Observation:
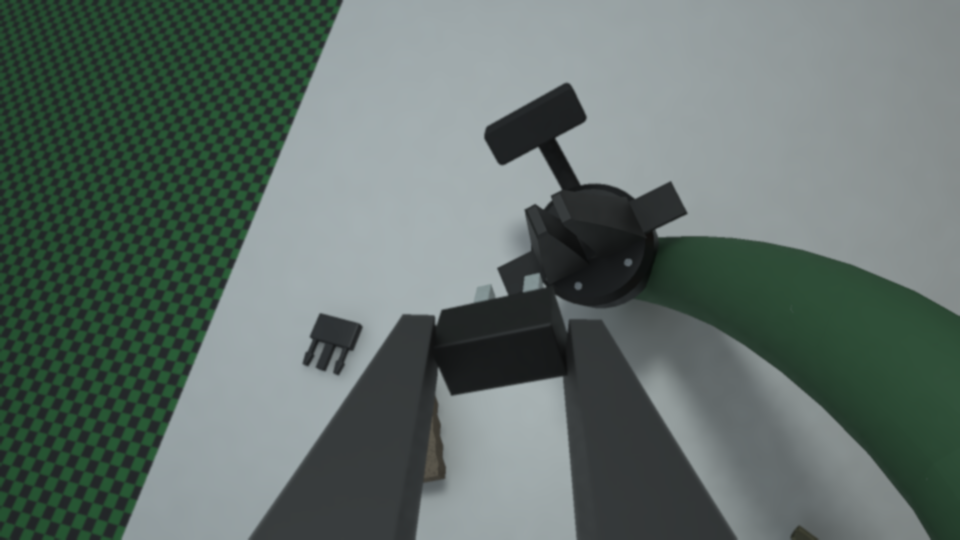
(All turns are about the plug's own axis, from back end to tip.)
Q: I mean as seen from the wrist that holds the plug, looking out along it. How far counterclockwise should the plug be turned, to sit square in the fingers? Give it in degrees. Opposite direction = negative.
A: -18.6
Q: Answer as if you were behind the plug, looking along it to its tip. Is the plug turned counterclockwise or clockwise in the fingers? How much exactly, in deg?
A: counterclockwise, 18.6°
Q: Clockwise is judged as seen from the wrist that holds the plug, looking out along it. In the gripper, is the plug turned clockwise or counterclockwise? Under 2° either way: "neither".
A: counterclockwise
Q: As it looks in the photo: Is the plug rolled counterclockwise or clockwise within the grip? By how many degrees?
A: counterclockwise, 18.6°
